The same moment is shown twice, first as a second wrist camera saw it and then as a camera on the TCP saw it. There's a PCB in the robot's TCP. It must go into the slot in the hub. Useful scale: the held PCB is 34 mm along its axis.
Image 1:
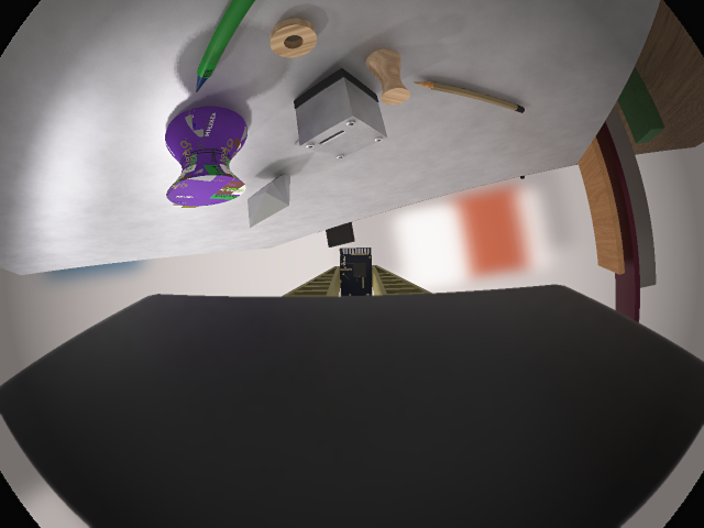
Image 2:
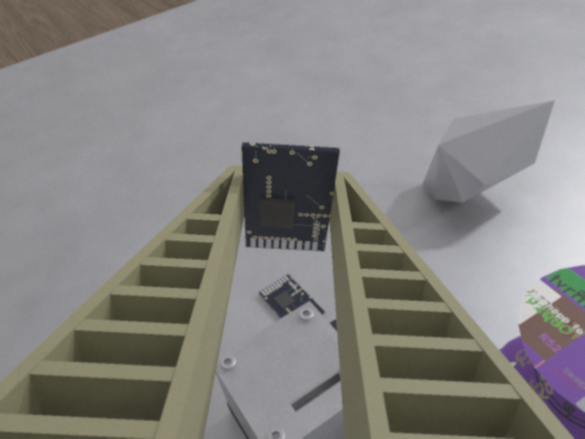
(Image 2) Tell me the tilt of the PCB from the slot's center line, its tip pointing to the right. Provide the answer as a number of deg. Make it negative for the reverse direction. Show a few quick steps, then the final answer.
Tip at (285, 247)
30 mm back along its center line: (290, 162)
If it were straight, that would be at (270, 155)
The difference has a component of 18.4 px to the right
At about 4.56 px/mm, that's 18.4 / 4.56 = 4.0 mm
Its tail end leans asin(4.0 / 30) = 8° that way, so its tip points to the left
Final answer: -8
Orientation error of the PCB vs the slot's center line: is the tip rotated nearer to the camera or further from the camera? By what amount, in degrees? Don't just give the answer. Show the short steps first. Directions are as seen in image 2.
Tip at (285, 247)
30 mm back along its center line: (290, 162)
If it were straight, that would be at (270, 155)
The difference has a component of 7.9 px nearer to the camera
At about 2.76 px/mm, that's 7.9 / 2.76 = 2.9 mm
Its tail end leans asin(2.9 / 30) = 6° that way, so its tip points further from the camera
Final answer: Further, 6 degrees
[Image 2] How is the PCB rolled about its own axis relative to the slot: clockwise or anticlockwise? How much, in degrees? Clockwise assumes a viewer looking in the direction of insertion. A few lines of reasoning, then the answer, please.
Across its tip, its midline runs from (245, 245) to (324, 249)
Matched to the slot, that would run from (251, 264) to (317, 231)
So it's rolled about 36° clockwise
Final answer: Clockwise, 36 degrees
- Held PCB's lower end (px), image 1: (355, 247)
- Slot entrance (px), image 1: (331, 137)
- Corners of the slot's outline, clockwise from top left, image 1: (318, 143), (342, 130), (344, 132), (321, 144)
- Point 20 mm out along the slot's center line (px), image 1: (335, 161)
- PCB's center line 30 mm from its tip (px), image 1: (356, 293)
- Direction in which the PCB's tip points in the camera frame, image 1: [-0.02, -1.00, 0.08]
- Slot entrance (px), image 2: (317, 390)
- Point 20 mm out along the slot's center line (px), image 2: (313, 363)
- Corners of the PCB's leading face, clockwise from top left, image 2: (246, 242), (324, 247), (324, 251), (245, 247)
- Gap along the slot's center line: 83.1 mm
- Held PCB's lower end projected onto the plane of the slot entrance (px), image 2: (309, 395)
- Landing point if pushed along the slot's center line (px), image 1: (335, 135)
